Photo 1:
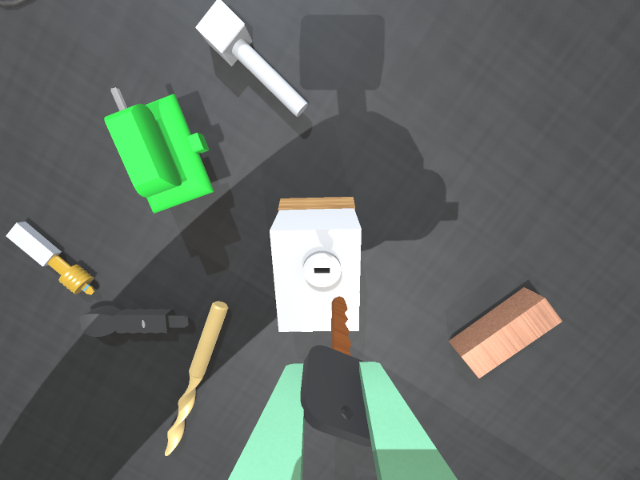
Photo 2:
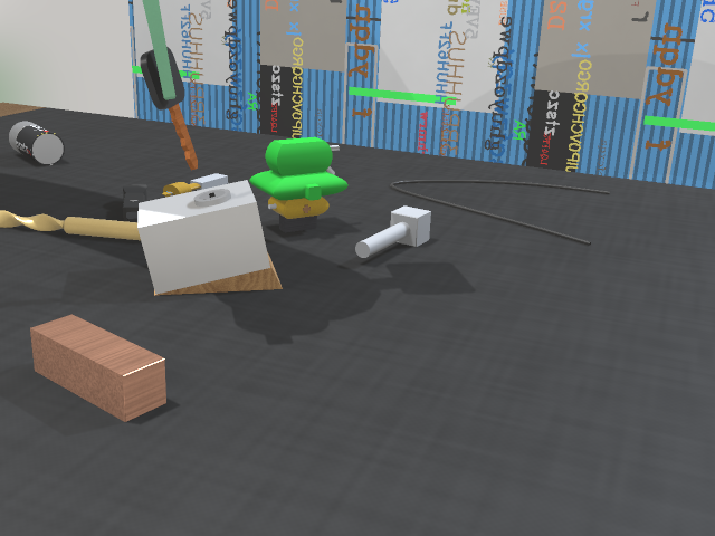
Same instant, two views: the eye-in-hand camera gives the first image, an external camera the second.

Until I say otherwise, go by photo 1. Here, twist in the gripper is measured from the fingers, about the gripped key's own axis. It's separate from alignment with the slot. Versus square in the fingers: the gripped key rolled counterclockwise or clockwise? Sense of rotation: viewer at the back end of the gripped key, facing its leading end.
Clockwise
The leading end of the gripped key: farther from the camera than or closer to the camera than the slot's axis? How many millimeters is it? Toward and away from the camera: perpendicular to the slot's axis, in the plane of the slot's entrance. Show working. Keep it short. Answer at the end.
Photo 1: leading end at [340, 299], slot at [322, 270]
Photo 2: leading end at [194, 169], slot at [212, 195]
Let g be the gap along the axis, d the offset away from photo 1's camera, and s the offset to the right in photo 1
s ≈ 7.6 mm
In photo 1 it looks 12.3 mm out along the axis: 0.46 g + 0.89 d - 0.05 s = 12.3
In photo 2 it looks 14.0 mm out along the axis: 0.96 g - 0.01 d - 0.27 s = 14.0
Solving: g = 16.8 mm, d = 5.6 mm
Final answer: Farther, 5.6 mm
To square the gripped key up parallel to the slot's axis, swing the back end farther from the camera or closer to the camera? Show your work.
If it were straight, the gripped key would be seen about 33° from end-on
It's seen about 38° from end-on
Its back end leans 38 - 33 = 5° farther from the camera, so its leading end points closer to the camera
Final answer: Closer
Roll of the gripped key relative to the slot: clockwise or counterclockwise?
Clockwise
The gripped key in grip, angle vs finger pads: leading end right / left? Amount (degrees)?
Right, 3°
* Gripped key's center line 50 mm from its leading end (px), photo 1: [343, 406]
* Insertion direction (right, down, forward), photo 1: [0.01, -0.37, 0.93]
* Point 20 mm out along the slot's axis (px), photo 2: [203, 156]
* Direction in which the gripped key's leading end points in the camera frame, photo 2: [0.25, 0.90, 0.37]
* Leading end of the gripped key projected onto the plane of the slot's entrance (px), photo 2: [202, 201]
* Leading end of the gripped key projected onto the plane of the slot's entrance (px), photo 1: [338, 280]
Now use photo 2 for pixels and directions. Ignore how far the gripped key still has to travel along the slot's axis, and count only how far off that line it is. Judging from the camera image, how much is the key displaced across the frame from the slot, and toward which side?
5.4 mm toward the left
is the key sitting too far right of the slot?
no
